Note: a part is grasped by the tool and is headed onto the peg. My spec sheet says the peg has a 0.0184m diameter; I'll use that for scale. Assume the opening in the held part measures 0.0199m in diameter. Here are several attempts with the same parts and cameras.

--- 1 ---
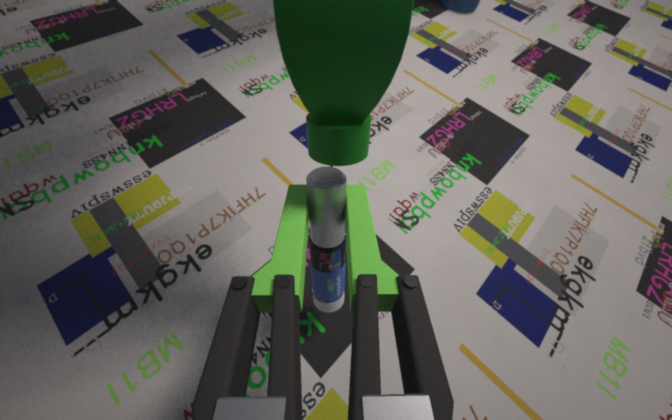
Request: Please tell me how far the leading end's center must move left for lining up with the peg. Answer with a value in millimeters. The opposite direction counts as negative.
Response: 5.3

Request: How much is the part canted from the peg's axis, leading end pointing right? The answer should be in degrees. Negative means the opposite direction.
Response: 0

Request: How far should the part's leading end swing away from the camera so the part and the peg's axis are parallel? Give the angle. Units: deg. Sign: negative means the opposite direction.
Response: 0

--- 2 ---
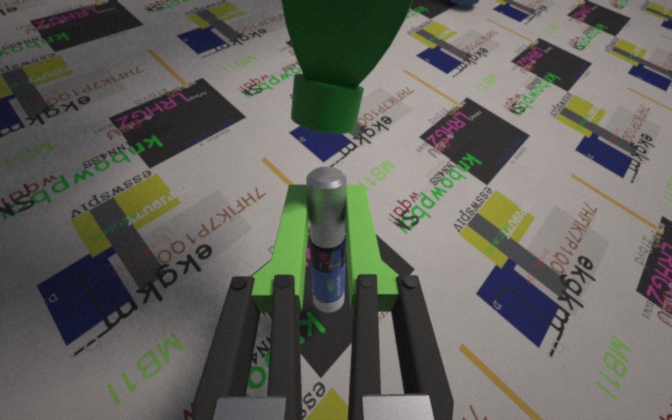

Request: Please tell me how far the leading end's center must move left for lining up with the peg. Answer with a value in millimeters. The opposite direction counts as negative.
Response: -0.8

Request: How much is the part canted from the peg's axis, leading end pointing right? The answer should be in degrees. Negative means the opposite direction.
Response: -10

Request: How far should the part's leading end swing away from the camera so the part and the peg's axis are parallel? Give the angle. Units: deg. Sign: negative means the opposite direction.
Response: 4

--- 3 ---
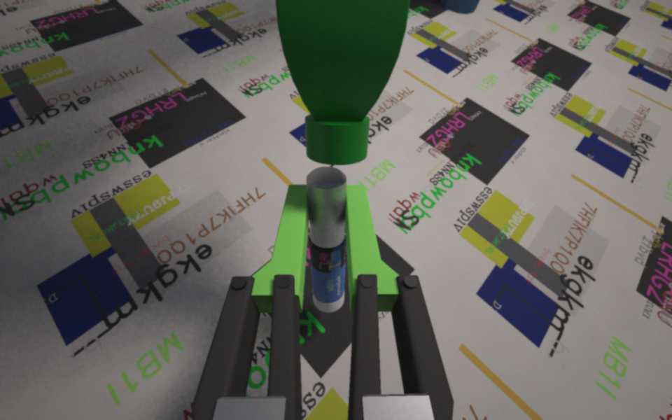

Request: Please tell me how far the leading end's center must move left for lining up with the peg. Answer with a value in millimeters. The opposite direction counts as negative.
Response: 4.6

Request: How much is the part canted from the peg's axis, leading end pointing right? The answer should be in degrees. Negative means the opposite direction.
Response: -1

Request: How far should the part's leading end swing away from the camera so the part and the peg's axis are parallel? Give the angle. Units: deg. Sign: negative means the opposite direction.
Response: 7
